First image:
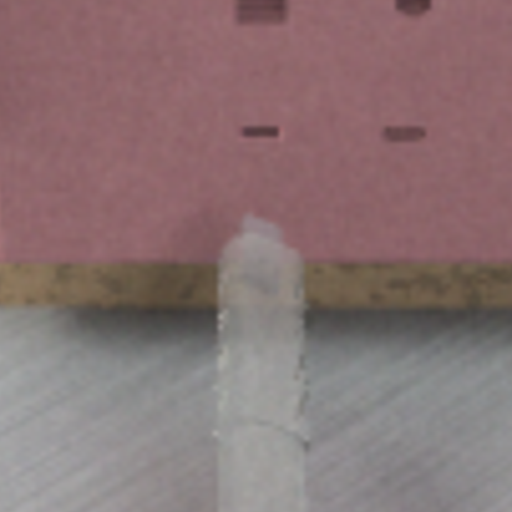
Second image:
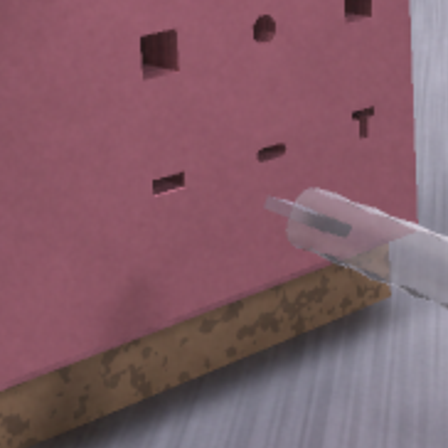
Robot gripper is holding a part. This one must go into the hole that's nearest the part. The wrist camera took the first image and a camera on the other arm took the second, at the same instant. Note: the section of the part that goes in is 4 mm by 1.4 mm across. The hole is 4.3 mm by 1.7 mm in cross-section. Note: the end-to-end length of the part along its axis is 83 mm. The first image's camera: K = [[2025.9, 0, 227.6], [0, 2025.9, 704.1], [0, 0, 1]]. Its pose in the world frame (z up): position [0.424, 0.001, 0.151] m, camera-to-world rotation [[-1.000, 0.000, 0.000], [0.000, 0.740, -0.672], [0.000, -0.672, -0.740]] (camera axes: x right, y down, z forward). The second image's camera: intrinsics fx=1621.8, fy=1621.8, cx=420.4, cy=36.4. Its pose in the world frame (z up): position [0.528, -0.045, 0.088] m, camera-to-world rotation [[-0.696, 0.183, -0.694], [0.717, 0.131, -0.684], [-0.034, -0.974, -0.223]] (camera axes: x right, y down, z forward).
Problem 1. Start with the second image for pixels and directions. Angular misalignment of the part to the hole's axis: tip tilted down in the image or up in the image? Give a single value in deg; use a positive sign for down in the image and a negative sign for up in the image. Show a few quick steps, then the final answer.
Tip at (277, 204)
20 mm back along its center line: (410, 257)
If it were straight, that would be at (410, 245)
The difference has a component of 11.6 px down in the image
At about 10.18 px/mm, that's 11.6 / 10.18 = 1.1 mm
Its tail end leans asin(1.1 / 20) = 3° that way, so its tip points up in the image
Final answer: -3
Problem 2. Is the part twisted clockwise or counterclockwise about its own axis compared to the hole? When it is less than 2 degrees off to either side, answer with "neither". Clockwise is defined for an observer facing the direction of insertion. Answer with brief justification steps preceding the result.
Across its tip, its midline runs from (275, 211) to (280, 198)
Matched to the hole, that would run from (278, 210) to (277, 198)
So it's rolled about 26° clockwise
Final answer: clockwise
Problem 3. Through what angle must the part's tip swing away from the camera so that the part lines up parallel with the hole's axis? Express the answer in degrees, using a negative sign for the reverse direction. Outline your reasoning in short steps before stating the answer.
If it were straight, the part would be seen about 43° from end-on
It's seen about 45° from end-on
Its tail end leans 45 - 43 = 2° away from the camera, so its tip points toward the camera
Final answer: 2
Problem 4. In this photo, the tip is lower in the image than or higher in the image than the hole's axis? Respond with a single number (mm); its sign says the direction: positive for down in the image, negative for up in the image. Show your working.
Tip at (277, 204), hole at (169, 184)
Gap along the axis ≈ 19.5 mm
Pushed straight in, it lands at (166, 170)
Its miss has a component of 12.1 px up in the image
Scale that way ≈ 8.71 px/mm
Offset = 12.1 / 8.71 = 1.4 mm
Final answer: -1.4
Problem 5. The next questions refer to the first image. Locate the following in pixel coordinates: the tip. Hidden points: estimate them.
(260, 225)
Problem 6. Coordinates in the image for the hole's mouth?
(260, 133)
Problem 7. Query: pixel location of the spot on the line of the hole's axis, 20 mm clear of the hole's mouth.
(262, 241)
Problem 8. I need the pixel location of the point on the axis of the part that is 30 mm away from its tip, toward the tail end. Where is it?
(262, 430)
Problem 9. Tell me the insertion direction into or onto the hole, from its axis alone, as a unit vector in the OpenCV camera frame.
[0.00, -0.74, 0.67]
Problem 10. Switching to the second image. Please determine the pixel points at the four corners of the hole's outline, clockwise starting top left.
(153, 181), (183, 172), (184, 186), (154, 195)
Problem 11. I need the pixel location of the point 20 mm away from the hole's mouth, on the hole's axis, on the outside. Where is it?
(282, 220)
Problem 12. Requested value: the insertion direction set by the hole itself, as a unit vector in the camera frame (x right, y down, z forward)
[-0.72, -0.13, 0.68]
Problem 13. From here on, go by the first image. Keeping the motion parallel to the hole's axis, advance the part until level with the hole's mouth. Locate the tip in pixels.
(258, 120)
